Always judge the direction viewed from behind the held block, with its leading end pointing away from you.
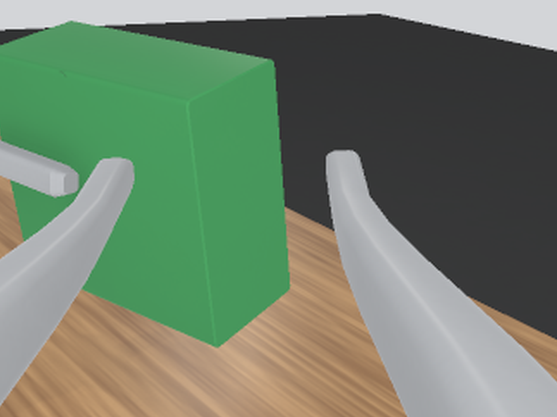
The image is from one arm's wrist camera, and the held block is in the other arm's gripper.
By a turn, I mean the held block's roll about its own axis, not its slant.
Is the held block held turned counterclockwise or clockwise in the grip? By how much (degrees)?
clockwise, 11.3°
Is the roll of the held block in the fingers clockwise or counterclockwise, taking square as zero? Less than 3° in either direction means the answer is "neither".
clockwise
